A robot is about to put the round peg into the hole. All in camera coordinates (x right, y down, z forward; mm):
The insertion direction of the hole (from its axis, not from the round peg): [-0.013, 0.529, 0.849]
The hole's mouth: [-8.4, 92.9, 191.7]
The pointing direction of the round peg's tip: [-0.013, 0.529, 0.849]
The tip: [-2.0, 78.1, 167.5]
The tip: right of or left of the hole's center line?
right
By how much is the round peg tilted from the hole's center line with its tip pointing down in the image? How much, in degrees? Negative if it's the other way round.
0
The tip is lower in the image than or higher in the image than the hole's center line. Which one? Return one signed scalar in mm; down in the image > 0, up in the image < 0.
0.3
